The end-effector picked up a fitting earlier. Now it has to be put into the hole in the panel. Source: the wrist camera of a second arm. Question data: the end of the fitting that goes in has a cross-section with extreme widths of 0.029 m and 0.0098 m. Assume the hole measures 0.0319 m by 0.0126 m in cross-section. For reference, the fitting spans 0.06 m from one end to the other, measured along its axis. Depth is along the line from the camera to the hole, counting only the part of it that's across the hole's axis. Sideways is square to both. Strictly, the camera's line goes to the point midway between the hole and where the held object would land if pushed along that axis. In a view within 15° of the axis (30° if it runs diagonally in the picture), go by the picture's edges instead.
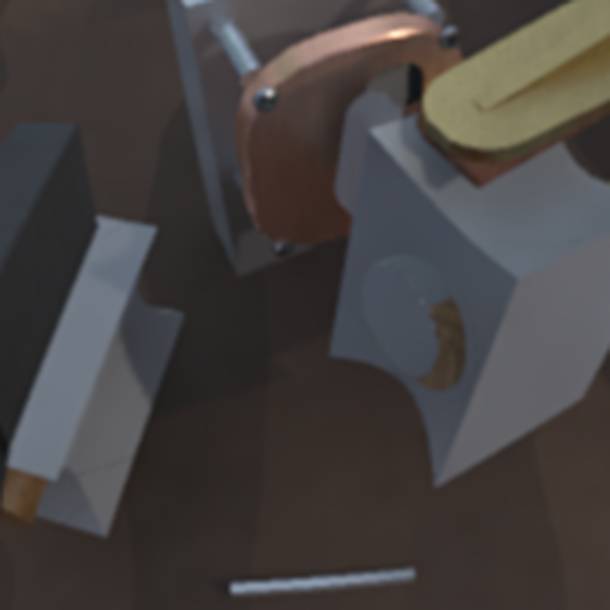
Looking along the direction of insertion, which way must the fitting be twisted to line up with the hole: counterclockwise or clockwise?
counterclockwise
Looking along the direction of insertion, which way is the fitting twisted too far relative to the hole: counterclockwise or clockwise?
clockwise
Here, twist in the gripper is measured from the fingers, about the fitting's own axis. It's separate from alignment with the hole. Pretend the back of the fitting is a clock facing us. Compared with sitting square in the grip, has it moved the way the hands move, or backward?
It has moved the way the hands move, 12°.
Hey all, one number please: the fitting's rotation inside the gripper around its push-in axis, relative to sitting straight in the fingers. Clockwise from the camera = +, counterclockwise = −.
12°
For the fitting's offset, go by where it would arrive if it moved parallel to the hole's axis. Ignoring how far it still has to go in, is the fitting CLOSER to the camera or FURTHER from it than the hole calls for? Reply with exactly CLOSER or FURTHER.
CLOSER
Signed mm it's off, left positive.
8.7 mm
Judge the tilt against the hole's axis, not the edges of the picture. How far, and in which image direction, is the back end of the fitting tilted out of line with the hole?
9° to the right
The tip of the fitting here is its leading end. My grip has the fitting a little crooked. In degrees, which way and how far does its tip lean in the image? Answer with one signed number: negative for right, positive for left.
9°
